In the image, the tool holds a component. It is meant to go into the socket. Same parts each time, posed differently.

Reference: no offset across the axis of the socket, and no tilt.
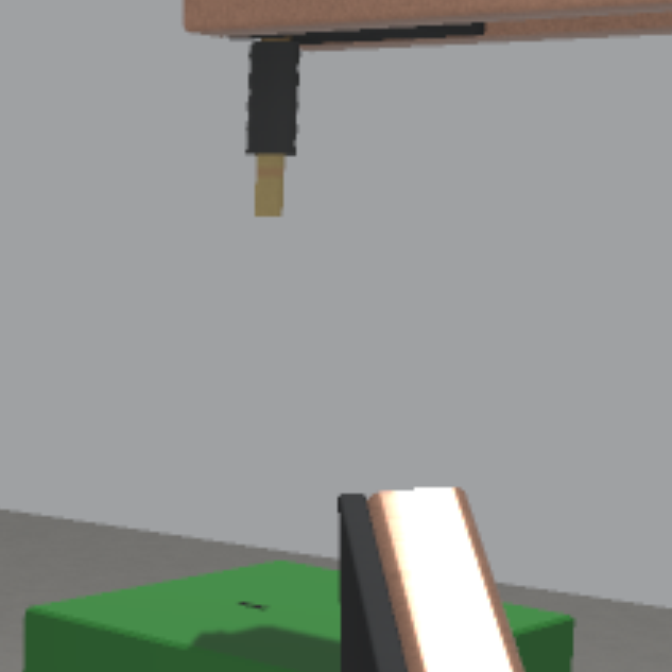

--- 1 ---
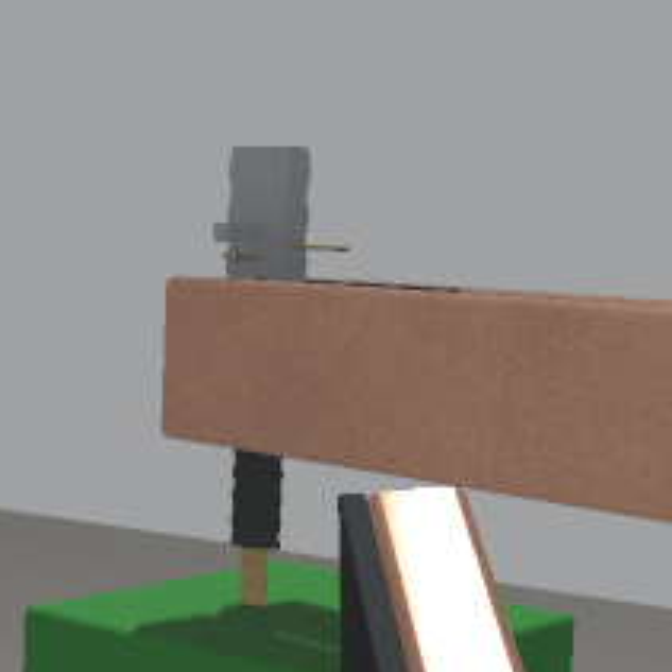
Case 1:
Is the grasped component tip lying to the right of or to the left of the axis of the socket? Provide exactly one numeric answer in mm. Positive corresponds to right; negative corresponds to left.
-0.1
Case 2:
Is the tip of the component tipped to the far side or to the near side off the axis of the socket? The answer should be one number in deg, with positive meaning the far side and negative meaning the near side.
0
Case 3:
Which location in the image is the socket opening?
(253, 605)
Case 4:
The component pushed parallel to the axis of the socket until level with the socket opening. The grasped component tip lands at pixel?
(252, 606)

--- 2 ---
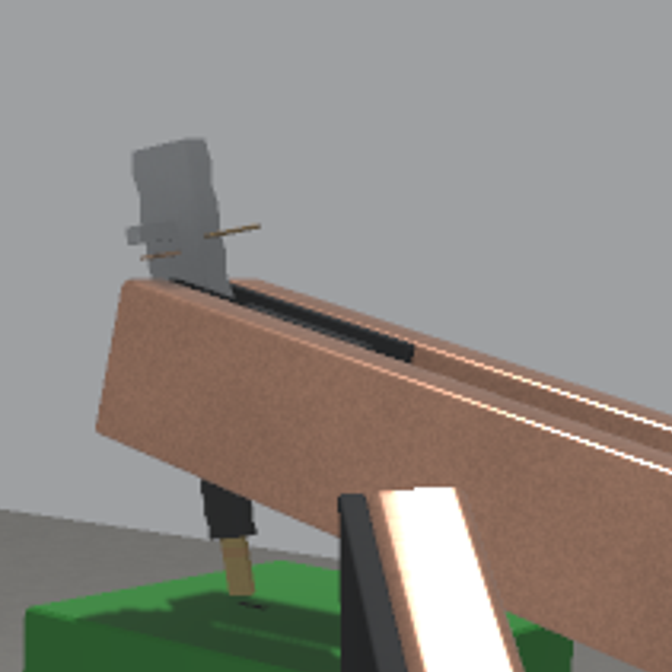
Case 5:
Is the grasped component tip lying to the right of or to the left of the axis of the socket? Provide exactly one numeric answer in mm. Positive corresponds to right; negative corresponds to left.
-1.4
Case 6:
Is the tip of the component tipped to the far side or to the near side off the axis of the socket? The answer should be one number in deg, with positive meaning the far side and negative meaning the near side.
-2
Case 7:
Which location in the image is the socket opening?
(253, 605)
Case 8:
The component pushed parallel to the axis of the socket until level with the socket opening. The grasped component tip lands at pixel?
(242, 604)

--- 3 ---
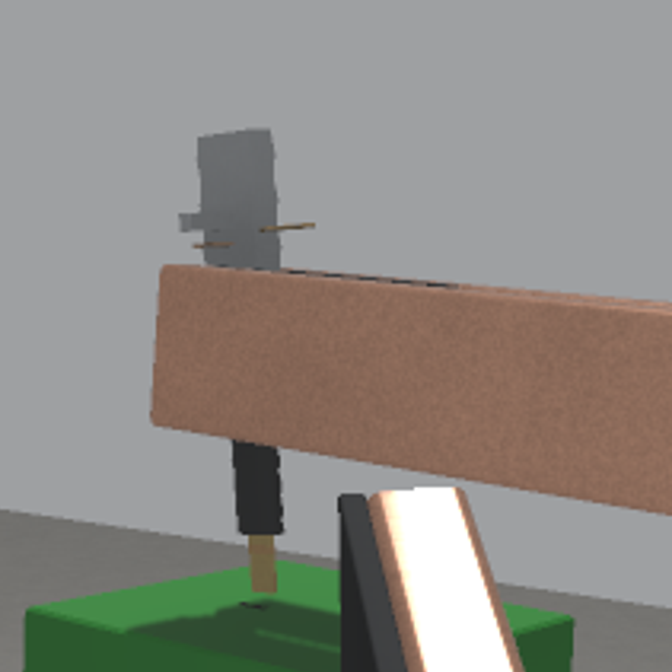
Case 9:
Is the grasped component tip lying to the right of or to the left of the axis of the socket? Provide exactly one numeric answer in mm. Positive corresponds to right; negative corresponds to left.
1.4
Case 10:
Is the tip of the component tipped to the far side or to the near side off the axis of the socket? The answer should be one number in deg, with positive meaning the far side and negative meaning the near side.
-1
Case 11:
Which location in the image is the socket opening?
(253, 605)
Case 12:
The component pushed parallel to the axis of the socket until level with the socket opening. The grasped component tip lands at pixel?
(264, 608)

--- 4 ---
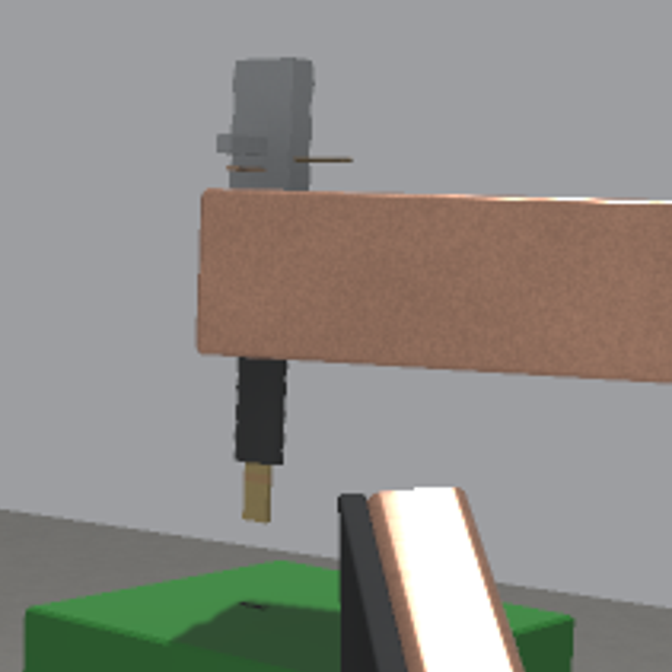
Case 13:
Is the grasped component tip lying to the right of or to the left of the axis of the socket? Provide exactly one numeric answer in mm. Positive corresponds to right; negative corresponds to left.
0.0
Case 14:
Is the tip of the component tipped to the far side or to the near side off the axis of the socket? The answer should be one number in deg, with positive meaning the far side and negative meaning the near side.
0
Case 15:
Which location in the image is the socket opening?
(253, 605)
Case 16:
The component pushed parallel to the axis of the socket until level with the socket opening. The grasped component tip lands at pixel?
(252, 605)

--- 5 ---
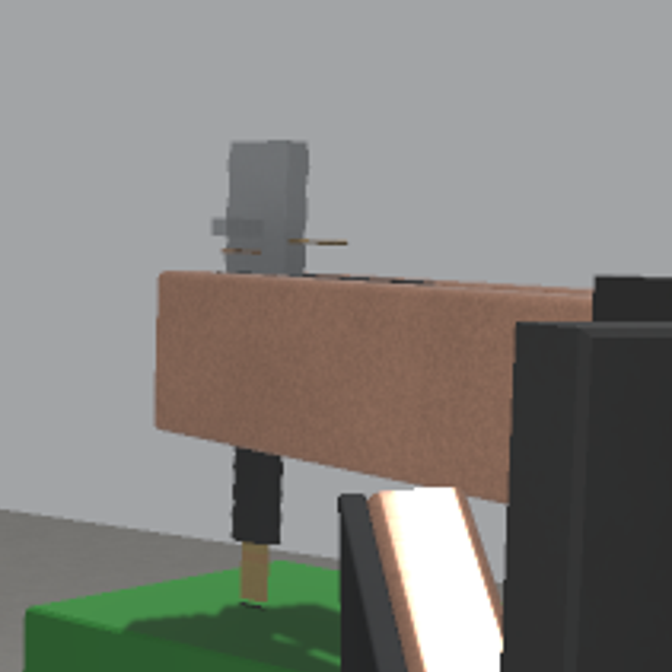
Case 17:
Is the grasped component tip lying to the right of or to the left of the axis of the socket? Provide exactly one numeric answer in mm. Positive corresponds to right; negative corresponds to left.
0.0
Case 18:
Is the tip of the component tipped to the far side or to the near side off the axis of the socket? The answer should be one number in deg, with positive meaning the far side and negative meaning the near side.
0
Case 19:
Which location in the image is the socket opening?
(253, 605)
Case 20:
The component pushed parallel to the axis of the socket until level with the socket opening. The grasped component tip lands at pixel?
(253, 606)

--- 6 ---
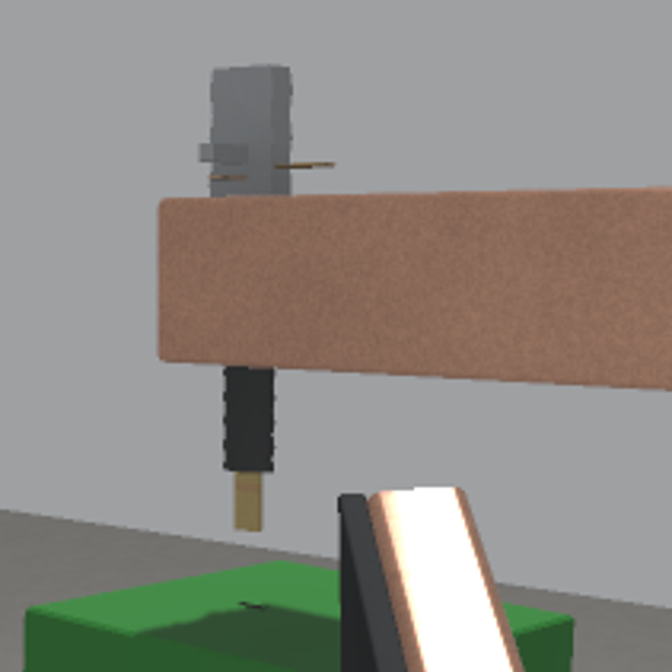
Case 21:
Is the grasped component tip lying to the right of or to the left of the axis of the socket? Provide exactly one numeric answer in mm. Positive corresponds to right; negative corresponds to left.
-1.0
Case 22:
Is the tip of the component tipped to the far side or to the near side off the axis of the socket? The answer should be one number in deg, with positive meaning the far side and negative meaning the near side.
-1
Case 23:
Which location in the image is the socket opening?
(253, 605)
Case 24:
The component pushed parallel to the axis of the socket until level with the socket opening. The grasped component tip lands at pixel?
(245, 607)

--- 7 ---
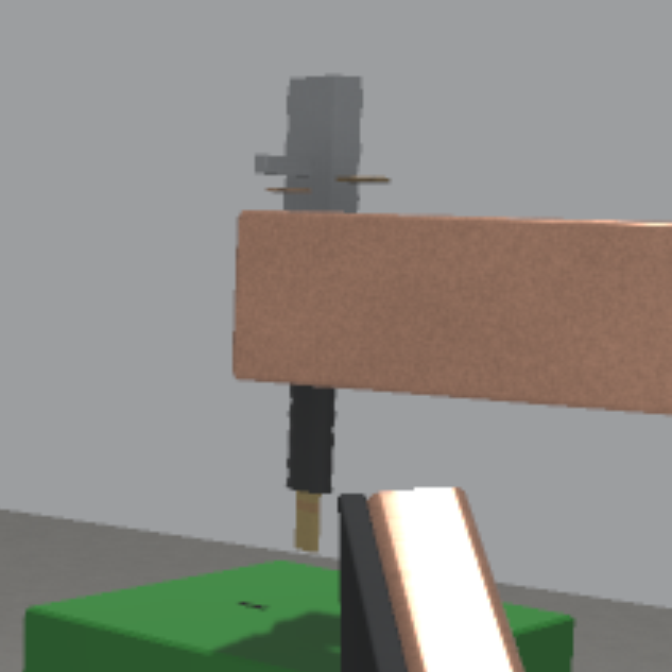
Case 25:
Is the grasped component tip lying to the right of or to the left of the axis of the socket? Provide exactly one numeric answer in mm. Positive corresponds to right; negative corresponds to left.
6.4
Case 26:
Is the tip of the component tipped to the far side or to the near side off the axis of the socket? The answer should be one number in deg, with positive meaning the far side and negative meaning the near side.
0
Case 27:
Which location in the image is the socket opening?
(253, 605)
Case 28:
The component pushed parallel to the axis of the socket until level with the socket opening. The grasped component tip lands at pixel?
(303, 617)
